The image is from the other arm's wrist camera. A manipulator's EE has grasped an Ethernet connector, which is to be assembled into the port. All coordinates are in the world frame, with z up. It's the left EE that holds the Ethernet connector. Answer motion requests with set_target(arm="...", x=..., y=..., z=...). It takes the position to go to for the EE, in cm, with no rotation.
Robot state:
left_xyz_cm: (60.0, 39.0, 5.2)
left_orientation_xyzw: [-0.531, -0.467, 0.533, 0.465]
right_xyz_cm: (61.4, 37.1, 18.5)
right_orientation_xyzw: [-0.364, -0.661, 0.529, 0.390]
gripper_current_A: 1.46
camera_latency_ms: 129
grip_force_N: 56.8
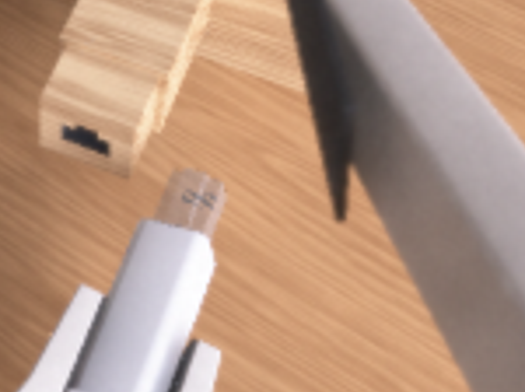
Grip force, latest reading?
56.8 N
